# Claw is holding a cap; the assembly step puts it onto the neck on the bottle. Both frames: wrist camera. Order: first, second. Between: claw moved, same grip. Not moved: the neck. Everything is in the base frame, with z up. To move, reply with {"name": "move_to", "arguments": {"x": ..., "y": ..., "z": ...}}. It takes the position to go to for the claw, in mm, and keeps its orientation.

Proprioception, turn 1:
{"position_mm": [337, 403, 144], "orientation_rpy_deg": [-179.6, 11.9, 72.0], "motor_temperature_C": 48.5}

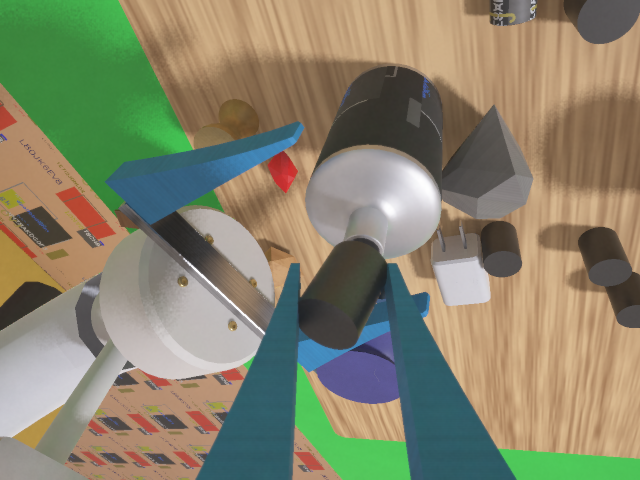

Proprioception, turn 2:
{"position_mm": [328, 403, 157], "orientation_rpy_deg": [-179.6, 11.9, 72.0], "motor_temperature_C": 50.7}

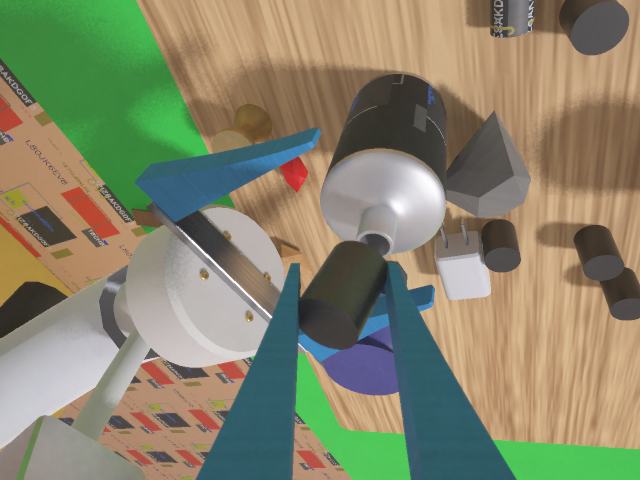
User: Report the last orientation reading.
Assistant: [-179.6, 11.9, 72.0]

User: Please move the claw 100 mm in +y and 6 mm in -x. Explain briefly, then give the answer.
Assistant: Now at [328, 403, 157]
Move by [-6, 100, 0]
x: 328 - 6 = 322
y: 403 + 100 = 503
z: 157 + 0 = 157
Final answer: {"name": "move_to", "arguments": {"x": 322, "y": 503, "z": 157}}

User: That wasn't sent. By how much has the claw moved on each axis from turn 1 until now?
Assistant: [-9, 0, 13]

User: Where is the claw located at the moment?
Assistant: [328, 403, 157]
